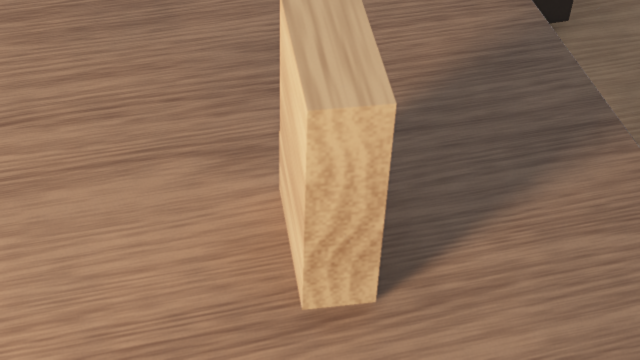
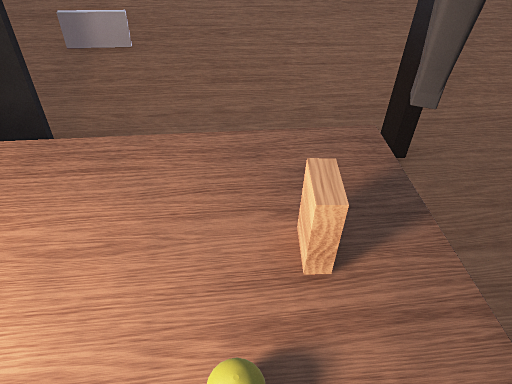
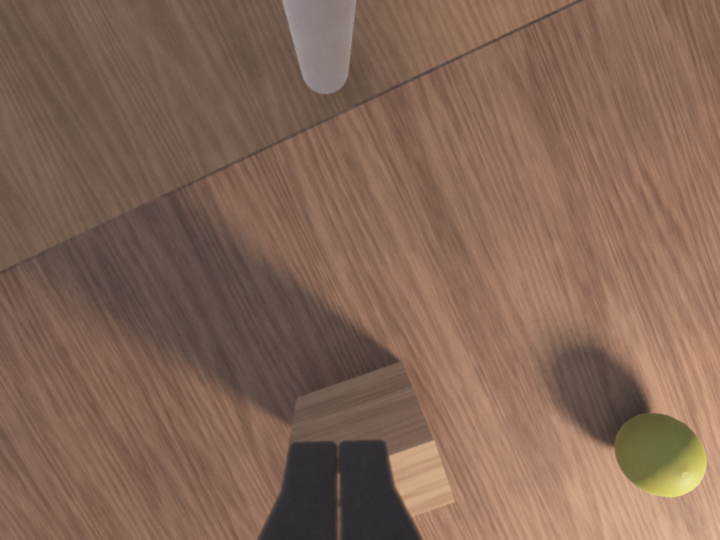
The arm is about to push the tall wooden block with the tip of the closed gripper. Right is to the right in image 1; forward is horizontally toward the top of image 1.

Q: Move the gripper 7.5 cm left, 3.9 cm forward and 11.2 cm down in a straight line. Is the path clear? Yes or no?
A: No
